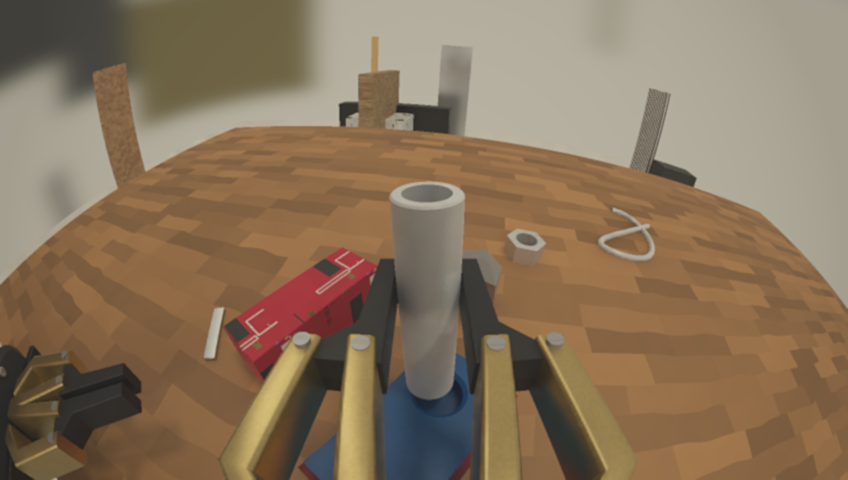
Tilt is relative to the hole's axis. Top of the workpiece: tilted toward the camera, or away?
Away

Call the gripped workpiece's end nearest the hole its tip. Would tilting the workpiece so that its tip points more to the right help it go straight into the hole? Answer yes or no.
no

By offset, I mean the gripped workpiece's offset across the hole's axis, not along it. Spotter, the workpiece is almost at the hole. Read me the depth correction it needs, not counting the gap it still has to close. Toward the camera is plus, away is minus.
+3 mm

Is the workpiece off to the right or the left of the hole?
It's off to the left.
